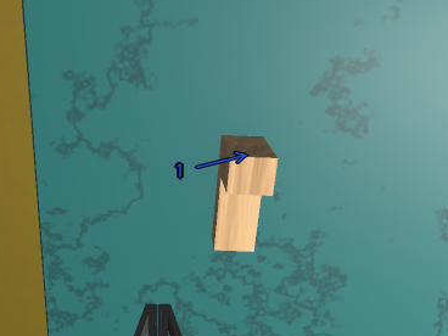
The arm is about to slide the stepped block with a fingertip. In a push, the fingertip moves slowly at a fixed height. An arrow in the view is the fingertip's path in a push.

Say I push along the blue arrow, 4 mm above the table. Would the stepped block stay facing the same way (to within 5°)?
No
